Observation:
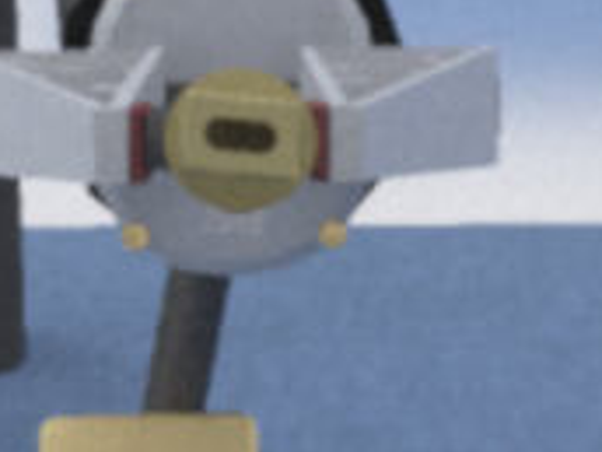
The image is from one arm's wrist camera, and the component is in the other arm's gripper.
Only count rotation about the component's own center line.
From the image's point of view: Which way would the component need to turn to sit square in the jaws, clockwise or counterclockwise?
Counterclockwise
